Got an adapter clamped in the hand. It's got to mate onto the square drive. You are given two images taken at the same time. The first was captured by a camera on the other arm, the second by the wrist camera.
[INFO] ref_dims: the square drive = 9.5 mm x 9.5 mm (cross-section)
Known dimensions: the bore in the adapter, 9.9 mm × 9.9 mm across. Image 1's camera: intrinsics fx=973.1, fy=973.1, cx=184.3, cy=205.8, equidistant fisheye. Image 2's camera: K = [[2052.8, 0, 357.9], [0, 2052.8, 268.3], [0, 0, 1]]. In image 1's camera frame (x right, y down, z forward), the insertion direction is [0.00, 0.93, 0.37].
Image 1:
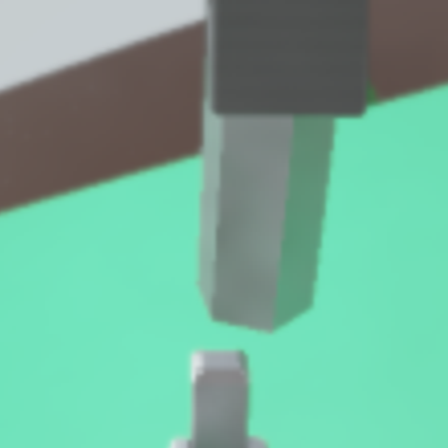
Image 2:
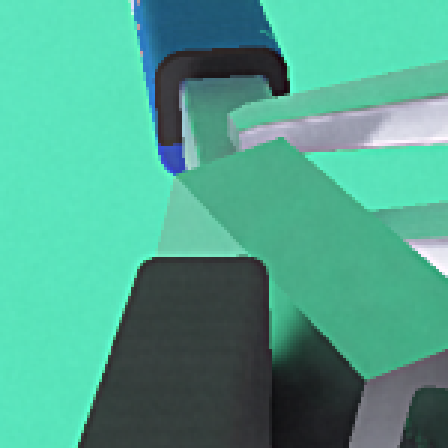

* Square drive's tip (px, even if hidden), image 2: (266, 259)

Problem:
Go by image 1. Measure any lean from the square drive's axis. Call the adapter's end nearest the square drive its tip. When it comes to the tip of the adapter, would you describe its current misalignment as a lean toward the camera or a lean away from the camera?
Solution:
Away

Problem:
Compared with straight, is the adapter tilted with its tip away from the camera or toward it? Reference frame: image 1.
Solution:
It's tilted with its tip away from the camera.
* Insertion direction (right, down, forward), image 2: [-0.14, -0.35, 0.93]
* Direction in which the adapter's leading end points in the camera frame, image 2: [-0.32, -0.30, 0.90]

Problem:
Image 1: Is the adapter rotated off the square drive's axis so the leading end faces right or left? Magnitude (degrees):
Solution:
Left, 2°

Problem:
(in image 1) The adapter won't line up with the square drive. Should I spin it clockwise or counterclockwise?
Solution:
Spin it 17° counterclockwise.

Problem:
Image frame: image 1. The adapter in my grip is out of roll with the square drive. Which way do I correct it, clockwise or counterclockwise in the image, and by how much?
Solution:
Counterclockwise, by 17°.
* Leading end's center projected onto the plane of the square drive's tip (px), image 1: (252, 353)
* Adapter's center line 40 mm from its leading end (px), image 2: (419, 417)
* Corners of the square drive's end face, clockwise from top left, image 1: (195, 347), (243, 347), (245, 371), (196, 372)

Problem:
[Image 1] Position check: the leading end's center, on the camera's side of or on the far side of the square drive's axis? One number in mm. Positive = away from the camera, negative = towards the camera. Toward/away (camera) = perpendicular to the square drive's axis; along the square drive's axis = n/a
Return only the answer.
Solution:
+2.2

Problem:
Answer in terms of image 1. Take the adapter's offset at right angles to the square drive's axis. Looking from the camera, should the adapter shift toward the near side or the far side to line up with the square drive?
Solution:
Near side
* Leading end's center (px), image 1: (253, 297)
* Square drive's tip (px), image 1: (220, 359)
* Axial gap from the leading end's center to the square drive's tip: 10.2 mm
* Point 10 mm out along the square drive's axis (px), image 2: (278, 299)
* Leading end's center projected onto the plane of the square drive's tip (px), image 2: (243, 205)
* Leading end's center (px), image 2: (253, 244)
